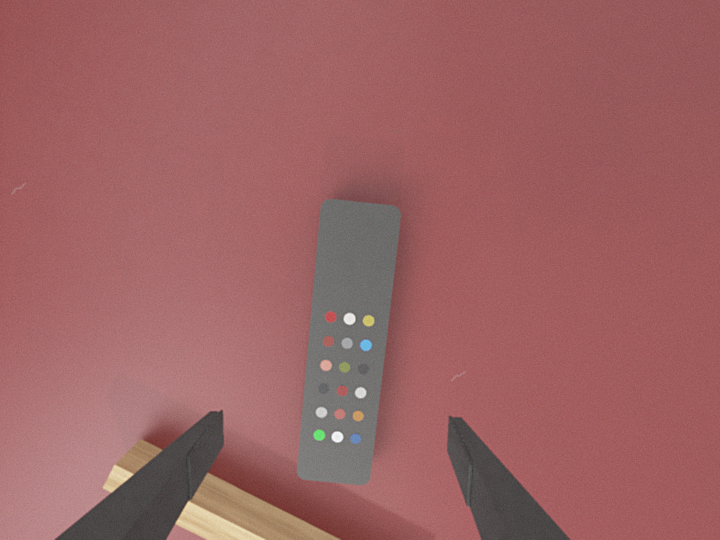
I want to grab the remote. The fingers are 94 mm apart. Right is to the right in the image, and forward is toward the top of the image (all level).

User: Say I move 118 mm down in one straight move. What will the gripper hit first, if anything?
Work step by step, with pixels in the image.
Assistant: Path of the gripper's tip: (335, 430) to (346, 342)
Height above the table: 110 mm to -8 mm
After 111 mm, a finger hits the table at (414, 336).
Answer: The table

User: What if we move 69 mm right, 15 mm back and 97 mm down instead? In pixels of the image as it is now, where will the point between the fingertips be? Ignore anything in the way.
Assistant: (449, 375)

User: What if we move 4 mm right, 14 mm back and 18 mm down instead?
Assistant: (346, 437)
